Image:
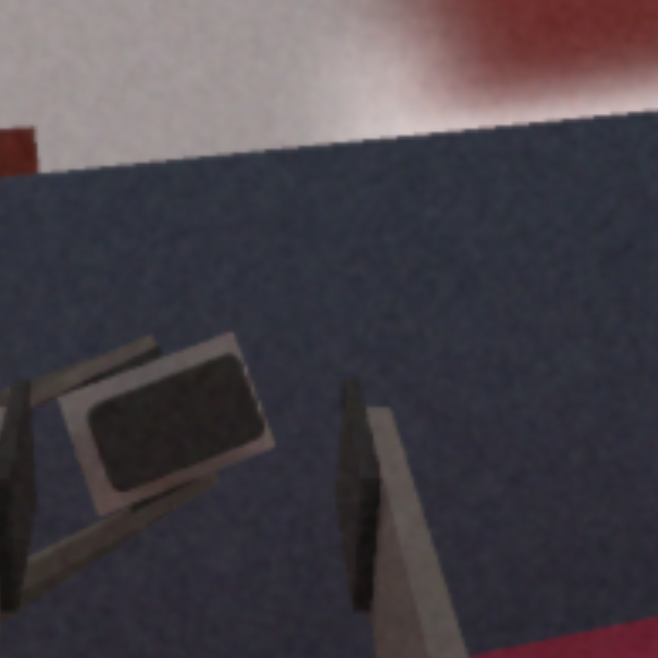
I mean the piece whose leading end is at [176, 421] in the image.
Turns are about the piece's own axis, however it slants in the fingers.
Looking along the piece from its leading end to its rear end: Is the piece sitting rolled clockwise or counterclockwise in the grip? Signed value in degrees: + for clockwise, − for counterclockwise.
5.2
